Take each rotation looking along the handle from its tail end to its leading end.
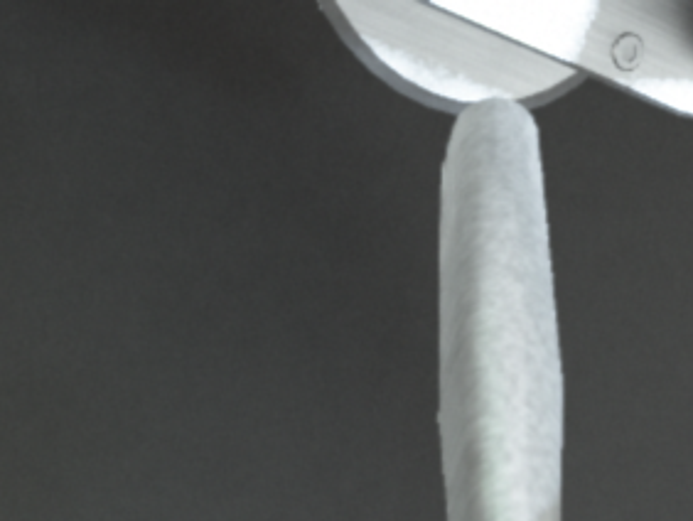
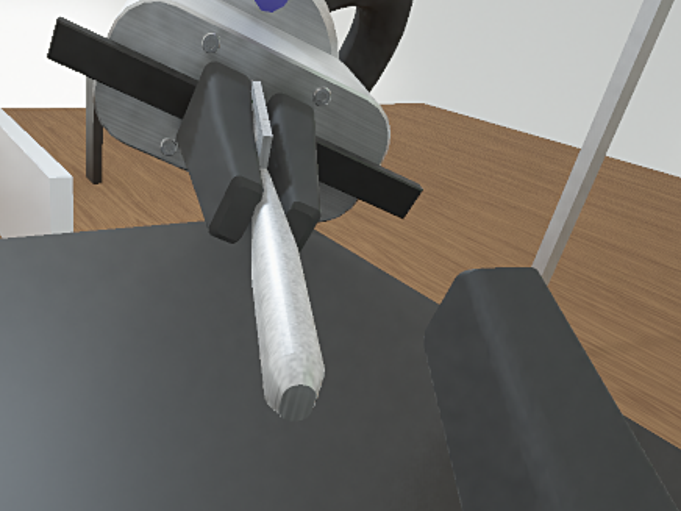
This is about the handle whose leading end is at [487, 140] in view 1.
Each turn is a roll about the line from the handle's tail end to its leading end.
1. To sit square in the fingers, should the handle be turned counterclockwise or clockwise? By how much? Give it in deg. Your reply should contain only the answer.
19° counterclockwise
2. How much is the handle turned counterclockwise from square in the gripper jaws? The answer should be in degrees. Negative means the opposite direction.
-19
